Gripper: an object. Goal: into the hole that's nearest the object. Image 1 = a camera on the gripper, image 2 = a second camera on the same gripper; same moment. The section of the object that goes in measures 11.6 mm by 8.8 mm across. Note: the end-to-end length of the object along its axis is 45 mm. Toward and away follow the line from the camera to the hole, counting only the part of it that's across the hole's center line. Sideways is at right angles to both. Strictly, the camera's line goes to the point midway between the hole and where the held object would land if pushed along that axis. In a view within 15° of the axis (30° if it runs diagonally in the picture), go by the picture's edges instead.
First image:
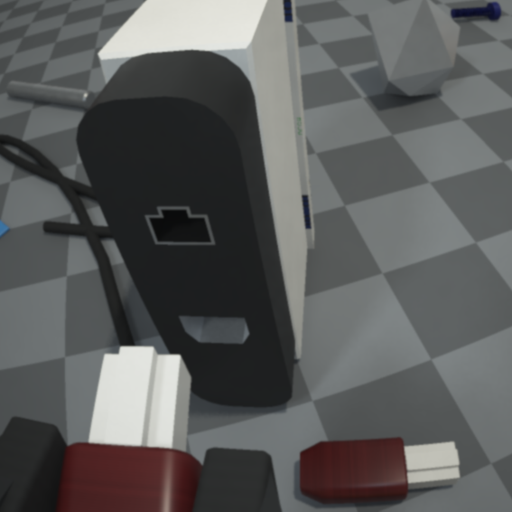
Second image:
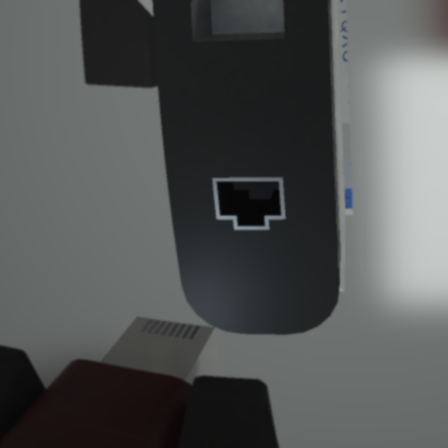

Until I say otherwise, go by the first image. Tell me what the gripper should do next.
Swing the object's back end 5.1° left, pivoting on its tip. Move the object 0.11 cm left and 0.94 cm away from the camera. Then guide it straight in.
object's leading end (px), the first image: (148, 365)
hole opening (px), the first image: (180, 230)
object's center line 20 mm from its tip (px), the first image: (133, 495)
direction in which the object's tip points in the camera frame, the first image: [-0.10, -0.62, 0.78]
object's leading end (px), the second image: (178, 340)
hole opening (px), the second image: (248, 198)
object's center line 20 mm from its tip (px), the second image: (121, 429)
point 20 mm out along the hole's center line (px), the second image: (229, 242)
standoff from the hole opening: 3.65 cm
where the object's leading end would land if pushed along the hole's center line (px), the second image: (226, 236)
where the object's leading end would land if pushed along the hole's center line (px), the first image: (195, 200)
